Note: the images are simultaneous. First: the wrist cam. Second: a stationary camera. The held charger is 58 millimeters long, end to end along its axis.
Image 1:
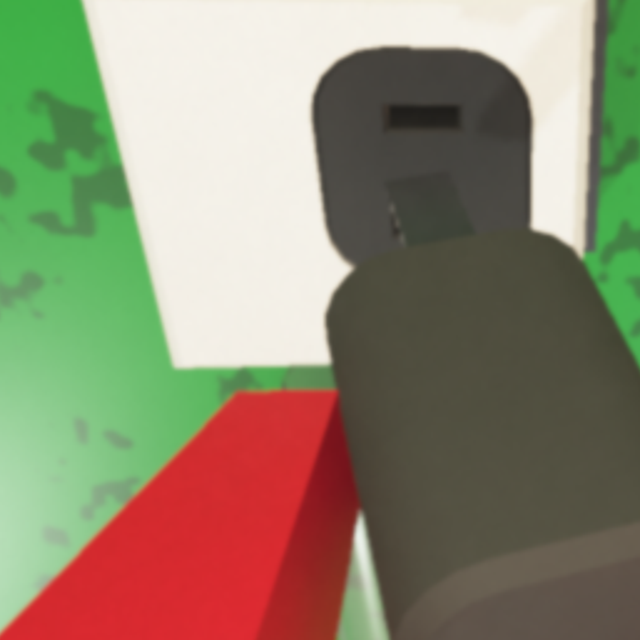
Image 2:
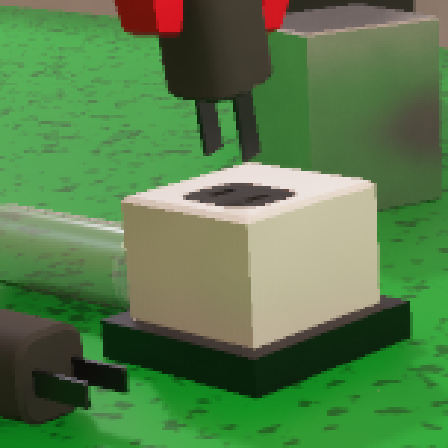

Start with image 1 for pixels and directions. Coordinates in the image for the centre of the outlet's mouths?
[426, 173]
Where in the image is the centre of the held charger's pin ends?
[426, 237]
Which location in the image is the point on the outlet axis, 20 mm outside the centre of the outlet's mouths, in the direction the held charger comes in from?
[425, 281]
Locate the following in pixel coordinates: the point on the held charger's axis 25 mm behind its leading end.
[478, 383]
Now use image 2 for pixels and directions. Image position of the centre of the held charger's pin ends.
[232, 155]
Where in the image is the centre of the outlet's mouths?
[238, 195]
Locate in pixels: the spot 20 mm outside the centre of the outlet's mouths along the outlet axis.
[234, 117]
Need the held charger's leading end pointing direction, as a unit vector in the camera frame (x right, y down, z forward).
[0.16, 0.85, 0.50]
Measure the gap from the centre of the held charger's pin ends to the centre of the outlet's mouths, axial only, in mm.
10.2
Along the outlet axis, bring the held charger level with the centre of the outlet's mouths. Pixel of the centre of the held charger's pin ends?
[235, 194]
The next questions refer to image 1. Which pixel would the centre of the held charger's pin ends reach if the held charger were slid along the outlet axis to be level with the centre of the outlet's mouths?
[426, 185]
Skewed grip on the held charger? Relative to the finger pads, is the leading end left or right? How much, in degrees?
18 degrees left
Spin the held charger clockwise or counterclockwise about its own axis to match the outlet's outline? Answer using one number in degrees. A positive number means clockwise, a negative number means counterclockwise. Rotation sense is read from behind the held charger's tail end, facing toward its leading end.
5
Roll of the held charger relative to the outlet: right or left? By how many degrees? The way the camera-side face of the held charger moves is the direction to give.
5 degrees left
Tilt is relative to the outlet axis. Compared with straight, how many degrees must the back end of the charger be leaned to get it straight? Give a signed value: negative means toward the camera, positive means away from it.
+3°
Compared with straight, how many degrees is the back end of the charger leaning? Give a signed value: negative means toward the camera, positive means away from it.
-3°
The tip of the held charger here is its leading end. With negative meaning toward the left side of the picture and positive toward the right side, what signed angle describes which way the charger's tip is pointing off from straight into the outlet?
-10°
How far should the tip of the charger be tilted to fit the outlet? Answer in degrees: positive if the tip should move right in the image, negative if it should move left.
+10°
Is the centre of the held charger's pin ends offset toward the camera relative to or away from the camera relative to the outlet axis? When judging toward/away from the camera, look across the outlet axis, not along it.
away
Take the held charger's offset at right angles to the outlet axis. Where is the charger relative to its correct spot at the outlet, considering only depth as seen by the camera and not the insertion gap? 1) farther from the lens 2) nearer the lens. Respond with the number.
1
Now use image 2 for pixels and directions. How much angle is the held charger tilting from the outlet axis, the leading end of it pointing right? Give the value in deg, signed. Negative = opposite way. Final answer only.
6
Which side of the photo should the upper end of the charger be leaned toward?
The right.
